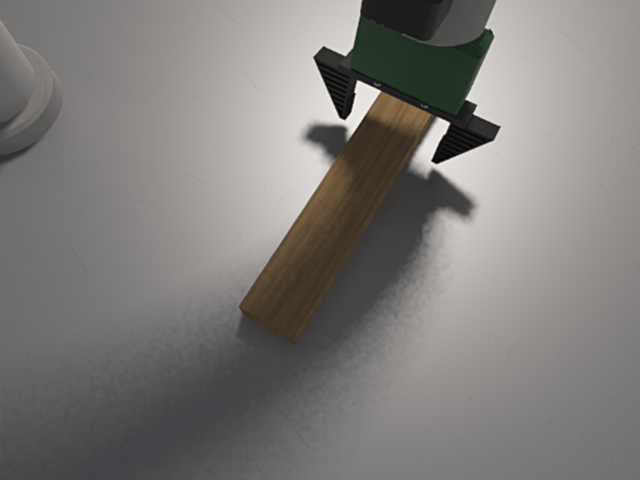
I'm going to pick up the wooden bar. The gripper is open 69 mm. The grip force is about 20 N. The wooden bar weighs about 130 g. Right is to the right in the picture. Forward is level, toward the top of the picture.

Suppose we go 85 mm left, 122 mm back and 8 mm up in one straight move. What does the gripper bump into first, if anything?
Nothing
